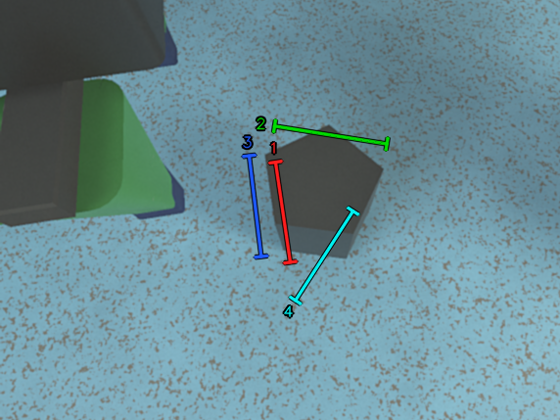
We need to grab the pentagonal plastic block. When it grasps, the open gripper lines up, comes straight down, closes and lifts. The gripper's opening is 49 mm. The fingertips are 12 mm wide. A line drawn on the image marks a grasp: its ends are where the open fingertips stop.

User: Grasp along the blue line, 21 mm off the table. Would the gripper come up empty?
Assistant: Yes.
